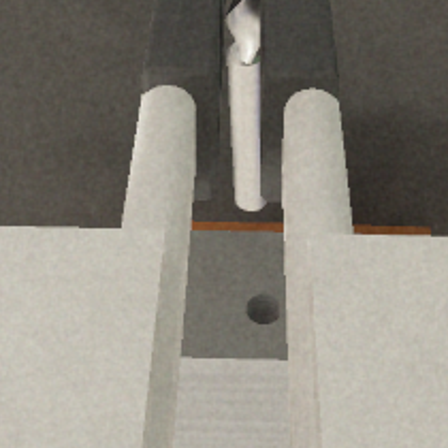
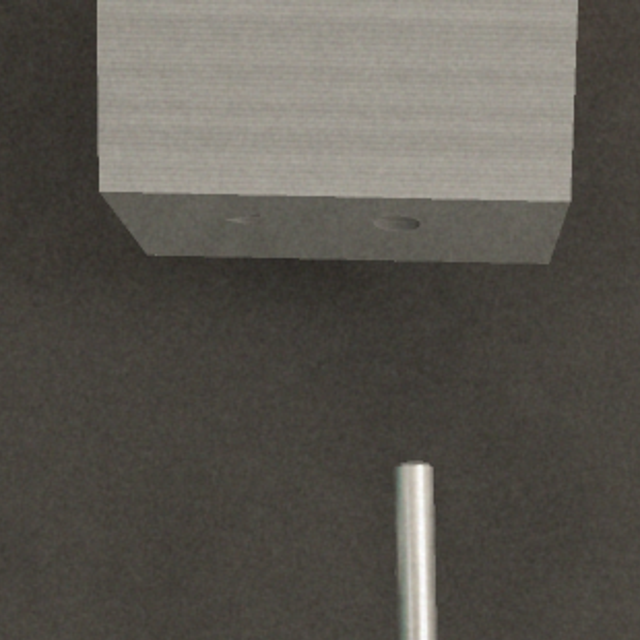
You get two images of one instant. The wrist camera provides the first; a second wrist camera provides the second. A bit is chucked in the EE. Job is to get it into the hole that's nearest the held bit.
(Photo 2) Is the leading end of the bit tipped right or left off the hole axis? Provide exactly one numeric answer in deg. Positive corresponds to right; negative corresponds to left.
-3
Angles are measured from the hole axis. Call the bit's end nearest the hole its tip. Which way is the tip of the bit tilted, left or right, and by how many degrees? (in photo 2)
Left, 3 degrees
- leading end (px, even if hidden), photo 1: (251, 199)
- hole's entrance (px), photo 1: (263, 309)
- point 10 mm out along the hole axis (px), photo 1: (265, 267)
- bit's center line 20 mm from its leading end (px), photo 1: (247, 95)
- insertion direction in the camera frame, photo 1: [-0.02, 0.76, 0.65]
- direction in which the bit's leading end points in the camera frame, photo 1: [0.03, 0.75, 0.66]
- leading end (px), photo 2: (413, 464)
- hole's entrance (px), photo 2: (397, 223)
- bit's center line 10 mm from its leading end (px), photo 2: (415, 558)
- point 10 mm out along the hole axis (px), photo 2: (395, 322)
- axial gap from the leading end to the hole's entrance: 24.6 mm
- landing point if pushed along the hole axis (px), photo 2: (418, 224)
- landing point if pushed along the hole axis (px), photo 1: (247, 308)
